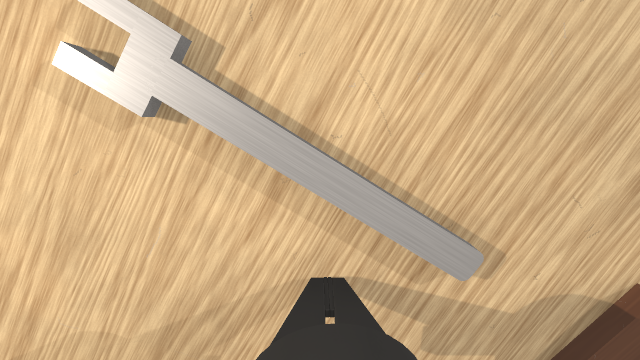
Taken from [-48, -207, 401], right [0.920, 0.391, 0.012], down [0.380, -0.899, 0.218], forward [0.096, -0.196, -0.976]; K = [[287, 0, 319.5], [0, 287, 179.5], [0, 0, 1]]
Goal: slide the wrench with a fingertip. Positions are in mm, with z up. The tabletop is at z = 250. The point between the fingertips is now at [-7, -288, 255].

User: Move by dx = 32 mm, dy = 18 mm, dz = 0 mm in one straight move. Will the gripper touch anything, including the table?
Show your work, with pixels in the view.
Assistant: Path of the gripper's tip: [327, 280] to [391, 273]
Height above the table: 5 mm to 5 mm
Nothing is in the way.
Answer: No

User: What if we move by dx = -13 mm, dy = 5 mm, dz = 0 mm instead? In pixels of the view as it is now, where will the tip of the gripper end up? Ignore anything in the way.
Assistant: [310, 264]
